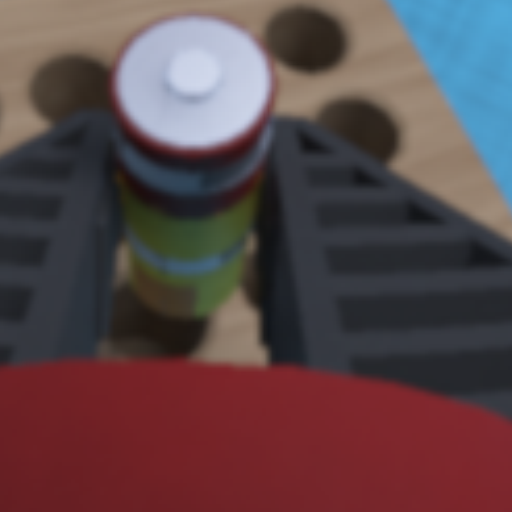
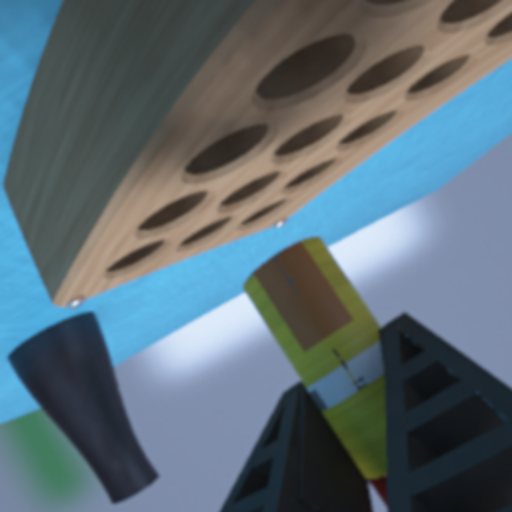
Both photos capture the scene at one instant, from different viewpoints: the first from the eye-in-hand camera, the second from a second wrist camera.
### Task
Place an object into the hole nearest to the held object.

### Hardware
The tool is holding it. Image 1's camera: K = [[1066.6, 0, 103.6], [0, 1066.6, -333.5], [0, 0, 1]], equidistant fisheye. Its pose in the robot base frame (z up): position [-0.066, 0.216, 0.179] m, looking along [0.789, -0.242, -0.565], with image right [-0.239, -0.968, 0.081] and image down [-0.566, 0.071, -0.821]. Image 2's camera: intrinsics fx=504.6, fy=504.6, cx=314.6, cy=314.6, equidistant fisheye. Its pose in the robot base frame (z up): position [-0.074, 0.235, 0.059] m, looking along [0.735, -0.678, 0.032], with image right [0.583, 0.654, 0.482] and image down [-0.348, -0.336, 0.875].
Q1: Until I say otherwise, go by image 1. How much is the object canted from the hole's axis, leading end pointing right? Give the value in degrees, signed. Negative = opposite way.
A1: +5.6
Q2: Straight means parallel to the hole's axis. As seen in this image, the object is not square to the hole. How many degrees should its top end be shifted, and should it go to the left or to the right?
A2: 5.6 degrees, to the right
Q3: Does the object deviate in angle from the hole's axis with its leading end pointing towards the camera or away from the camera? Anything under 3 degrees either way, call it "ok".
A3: Away
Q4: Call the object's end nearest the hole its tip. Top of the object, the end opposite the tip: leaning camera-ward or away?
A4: Camera-ward
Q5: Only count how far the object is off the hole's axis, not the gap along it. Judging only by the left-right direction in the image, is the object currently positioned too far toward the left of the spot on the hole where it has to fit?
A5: No
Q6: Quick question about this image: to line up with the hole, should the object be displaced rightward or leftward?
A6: It should be displaced leftward.
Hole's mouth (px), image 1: [157, 316]
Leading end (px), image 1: [186, 265]
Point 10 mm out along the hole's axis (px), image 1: [167, 290]
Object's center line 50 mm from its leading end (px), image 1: [193, 79]
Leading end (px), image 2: [281, 262]
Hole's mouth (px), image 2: [230, 155]
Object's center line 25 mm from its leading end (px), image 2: [372, 400]
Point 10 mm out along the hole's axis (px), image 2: [260, 208]
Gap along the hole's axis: 18.7 mm
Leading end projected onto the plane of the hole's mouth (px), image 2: [224, 159]
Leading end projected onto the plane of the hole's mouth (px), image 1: [166, 316]
